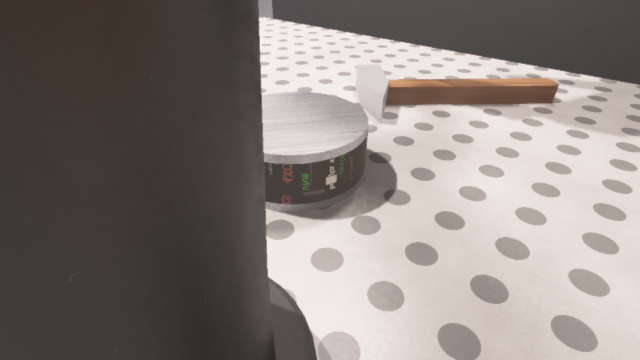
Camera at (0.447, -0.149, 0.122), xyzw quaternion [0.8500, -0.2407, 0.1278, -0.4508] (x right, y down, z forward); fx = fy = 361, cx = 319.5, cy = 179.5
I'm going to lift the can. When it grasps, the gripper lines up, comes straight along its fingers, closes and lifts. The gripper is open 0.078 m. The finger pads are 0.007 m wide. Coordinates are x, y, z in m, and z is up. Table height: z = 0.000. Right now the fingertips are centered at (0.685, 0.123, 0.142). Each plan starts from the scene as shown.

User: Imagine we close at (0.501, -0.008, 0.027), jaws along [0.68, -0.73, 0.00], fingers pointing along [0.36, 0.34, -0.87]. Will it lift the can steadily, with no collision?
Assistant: No

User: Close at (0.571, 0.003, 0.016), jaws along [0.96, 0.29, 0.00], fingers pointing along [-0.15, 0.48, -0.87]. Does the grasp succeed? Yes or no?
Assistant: No
